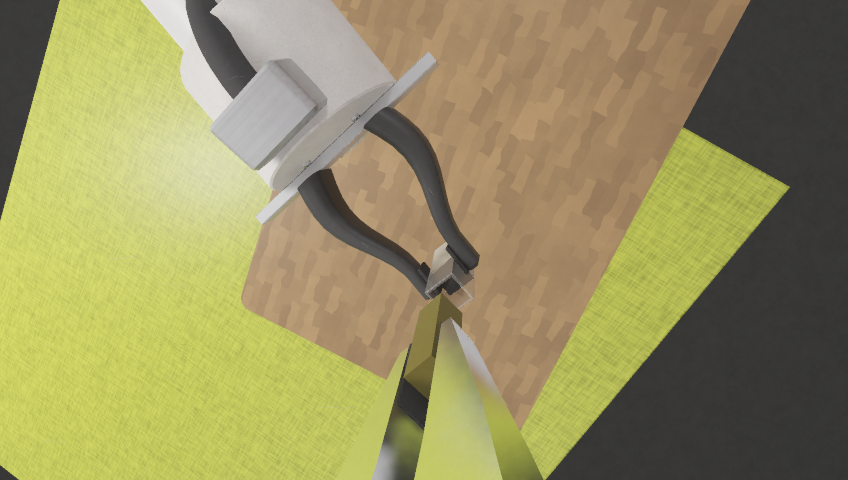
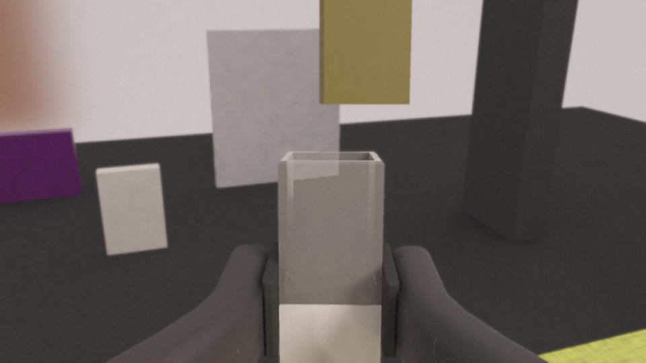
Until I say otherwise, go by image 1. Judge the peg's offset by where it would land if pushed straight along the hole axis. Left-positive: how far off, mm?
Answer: 3.0 mm
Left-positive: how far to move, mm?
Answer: -3.0 mm
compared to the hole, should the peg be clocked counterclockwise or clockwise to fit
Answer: clockwise
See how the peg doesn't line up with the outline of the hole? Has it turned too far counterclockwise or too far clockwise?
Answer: counterclockwise
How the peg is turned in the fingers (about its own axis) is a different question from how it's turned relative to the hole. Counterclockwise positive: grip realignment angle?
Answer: -4.1°
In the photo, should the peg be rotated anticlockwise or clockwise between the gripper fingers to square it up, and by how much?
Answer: It should be rotated 4.1° clockwise between the fingers.
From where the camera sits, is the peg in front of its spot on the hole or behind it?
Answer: behind
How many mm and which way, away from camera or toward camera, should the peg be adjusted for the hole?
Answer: 4.2 mm toward the camera.
